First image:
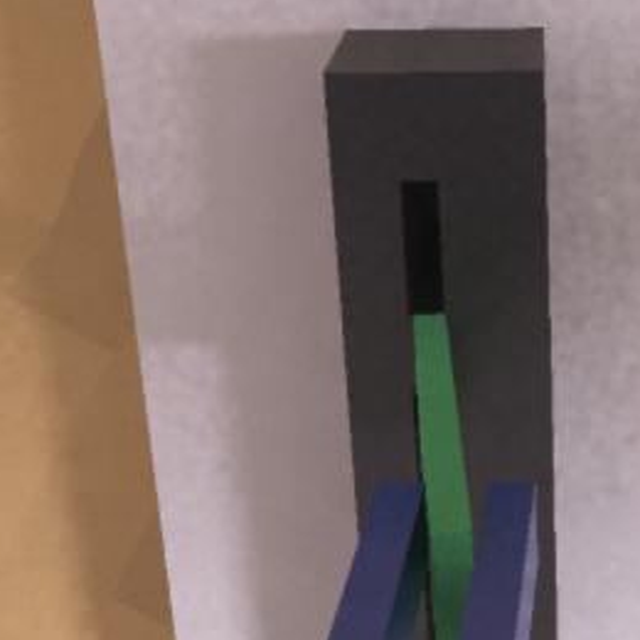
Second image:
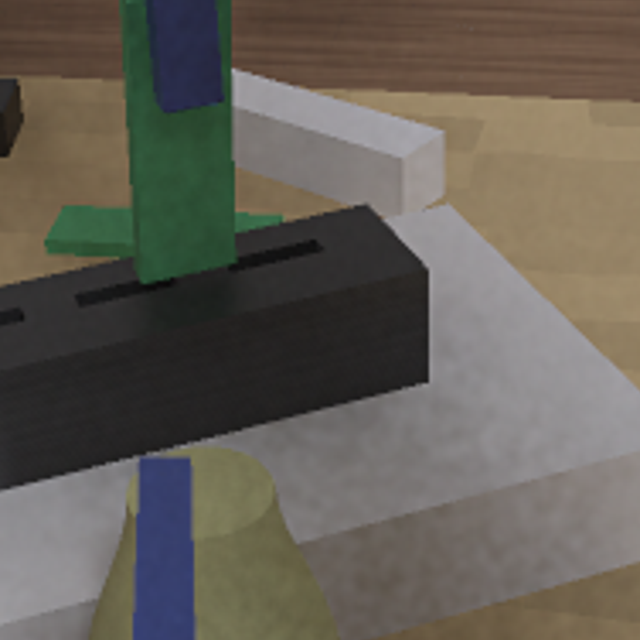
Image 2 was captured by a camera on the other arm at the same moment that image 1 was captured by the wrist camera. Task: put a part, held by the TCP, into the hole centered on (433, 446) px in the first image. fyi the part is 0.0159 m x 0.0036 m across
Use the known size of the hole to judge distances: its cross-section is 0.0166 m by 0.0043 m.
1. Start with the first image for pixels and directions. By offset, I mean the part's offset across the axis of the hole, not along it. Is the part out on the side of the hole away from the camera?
No
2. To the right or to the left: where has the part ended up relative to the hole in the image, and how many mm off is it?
To the left, 1.3 mm
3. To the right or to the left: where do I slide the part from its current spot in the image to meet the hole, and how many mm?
To the right, 1.3 mm
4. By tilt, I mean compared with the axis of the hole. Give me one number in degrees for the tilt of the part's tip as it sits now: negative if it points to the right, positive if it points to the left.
+6°
